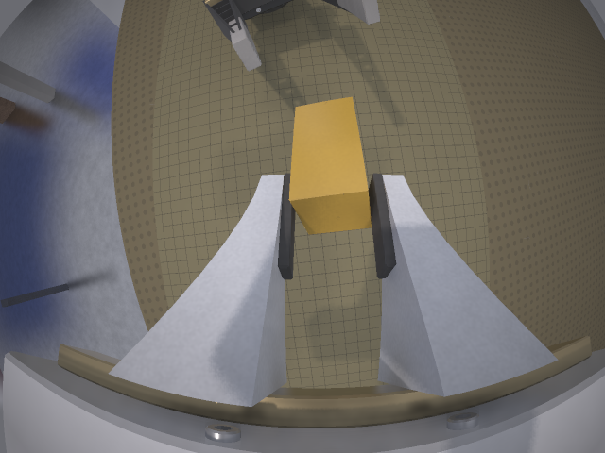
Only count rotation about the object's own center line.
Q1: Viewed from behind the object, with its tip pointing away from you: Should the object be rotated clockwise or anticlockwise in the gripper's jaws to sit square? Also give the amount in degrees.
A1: clockwise, 13°

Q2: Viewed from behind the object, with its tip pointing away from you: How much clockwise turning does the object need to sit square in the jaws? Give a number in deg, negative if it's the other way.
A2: 13

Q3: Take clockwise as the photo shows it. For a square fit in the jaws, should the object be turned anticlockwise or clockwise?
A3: clockwise

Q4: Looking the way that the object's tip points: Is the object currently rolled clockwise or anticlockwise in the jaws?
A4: anticlockwise
